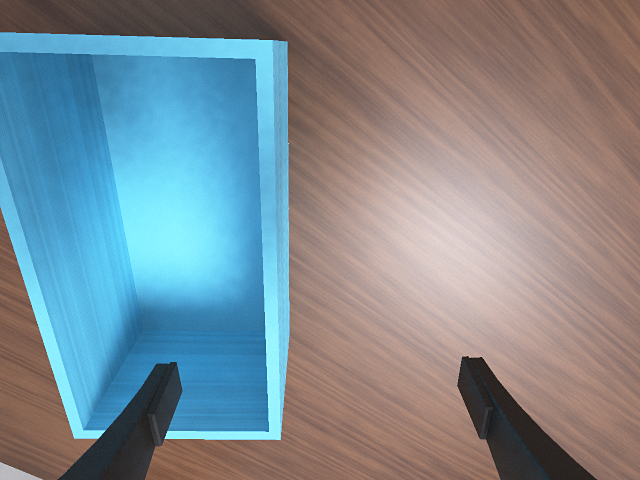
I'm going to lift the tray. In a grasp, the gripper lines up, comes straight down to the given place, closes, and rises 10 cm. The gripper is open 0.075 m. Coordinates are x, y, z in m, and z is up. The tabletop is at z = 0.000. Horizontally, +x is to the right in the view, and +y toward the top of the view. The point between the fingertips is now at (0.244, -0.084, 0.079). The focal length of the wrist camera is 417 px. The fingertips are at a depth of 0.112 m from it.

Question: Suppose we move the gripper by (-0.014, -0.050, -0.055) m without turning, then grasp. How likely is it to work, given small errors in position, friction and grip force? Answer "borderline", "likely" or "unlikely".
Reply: unlikely

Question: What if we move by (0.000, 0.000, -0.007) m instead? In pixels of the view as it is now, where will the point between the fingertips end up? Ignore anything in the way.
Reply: (319, 356)

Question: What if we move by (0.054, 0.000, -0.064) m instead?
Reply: (450, 260)
